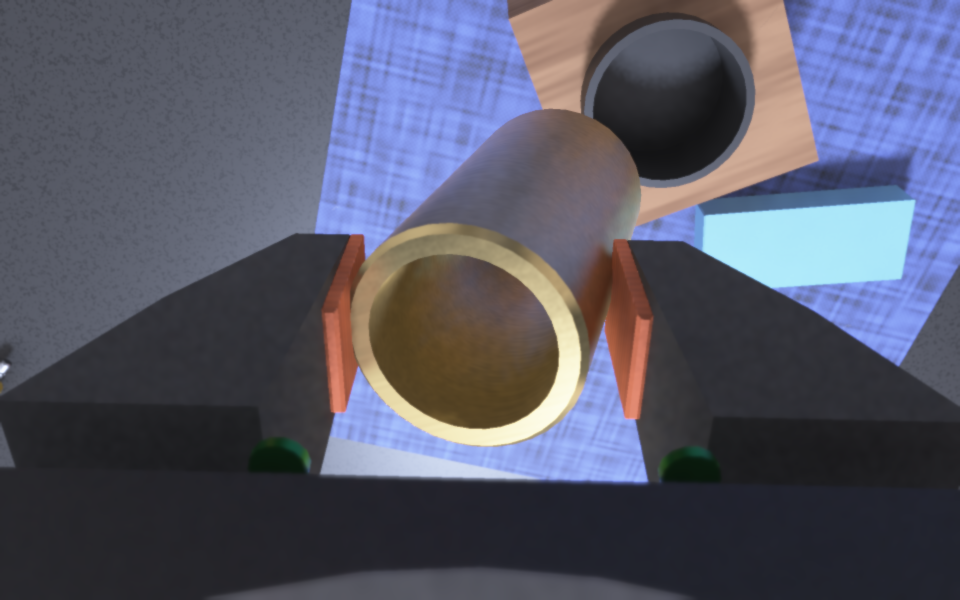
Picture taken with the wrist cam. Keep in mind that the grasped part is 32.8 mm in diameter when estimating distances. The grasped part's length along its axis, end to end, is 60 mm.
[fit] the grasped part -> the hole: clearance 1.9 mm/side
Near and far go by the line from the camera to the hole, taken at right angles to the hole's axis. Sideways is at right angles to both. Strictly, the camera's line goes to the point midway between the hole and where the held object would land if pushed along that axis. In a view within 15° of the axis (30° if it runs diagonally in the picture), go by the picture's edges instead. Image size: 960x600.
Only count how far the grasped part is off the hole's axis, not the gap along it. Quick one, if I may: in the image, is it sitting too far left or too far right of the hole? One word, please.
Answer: left
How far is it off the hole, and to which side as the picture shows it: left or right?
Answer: 29.0 mm to the left
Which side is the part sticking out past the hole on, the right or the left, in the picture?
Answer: left
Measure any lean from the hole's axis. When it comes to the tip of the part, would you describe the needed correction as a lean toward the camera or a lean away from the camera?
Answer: Toward
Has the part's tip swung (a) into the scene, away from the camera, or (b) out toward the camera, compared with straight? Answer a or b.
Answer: a
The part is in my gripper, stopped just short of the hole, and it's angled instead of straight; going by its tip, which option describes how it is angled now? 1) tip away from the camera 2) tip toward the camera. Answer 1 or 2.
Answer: 1
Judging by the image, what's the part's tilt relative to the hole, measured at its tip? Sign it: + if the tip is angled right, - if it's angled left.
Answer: 13°
